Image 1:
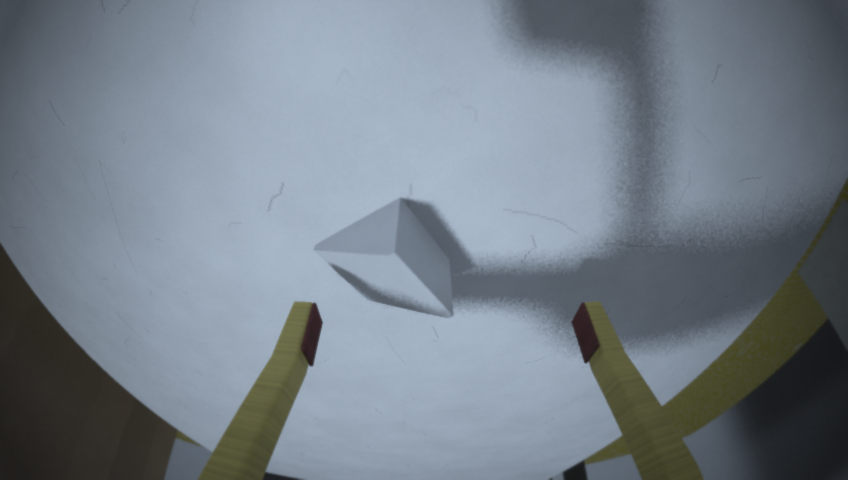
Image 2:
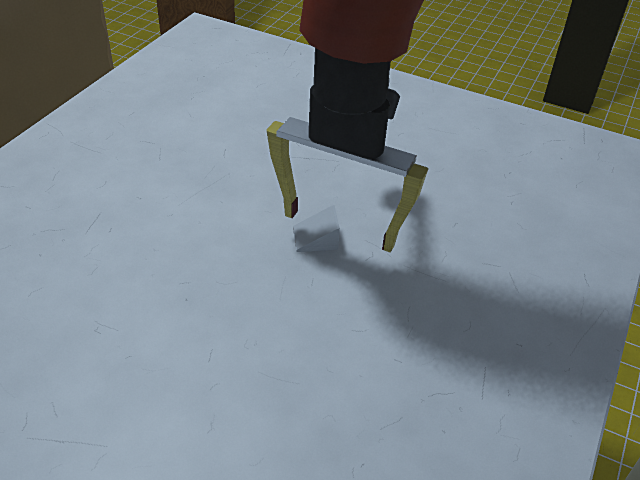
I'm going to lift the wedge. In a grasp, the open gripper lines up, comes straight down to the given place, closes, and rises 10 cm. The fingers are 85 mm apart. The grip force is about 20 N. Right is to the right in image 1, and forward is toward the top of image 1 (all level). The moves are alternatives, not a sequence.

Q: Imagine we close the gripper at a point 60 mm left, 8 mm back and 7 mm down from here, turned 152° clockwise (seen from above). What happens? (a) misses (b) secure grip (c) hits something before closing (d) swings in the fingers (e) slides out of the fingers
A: c

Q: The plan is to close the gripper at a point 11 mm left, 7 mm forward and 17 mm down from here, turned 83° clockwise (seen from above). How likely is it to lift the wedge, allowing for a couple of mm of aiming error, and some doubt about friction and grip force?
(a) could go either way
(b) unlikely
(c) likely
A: a

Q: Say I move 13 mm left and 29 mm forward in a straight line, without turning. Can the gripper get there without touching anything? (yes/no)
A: yes

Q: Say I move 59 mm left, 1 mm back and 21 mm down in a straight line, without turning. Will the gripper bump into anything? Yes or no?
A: Yes
